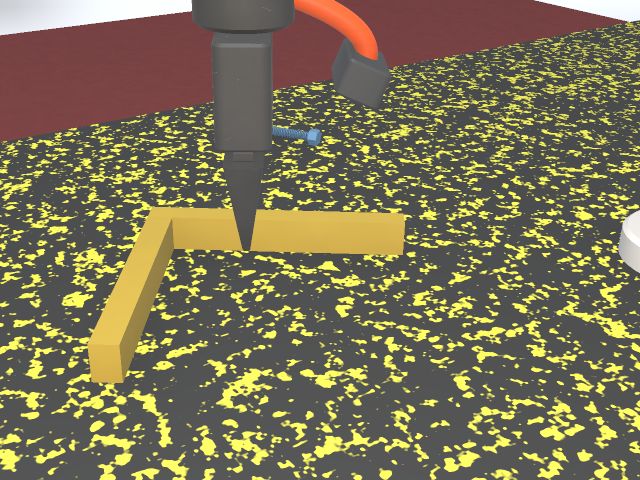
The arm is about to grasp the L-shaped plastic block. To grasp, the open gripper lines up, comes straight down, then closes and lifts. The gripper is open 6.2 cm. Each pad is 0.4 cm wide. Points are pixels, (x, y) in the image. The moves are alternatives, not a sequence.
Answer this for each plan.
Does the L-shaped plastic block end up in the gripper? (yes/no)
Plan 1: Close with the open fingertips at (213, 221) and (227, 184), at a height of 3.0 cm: no
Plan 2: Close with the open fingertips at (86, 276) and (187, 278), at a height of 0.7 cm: yes
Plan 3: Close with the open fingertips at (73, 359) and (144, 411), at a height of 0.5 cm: no
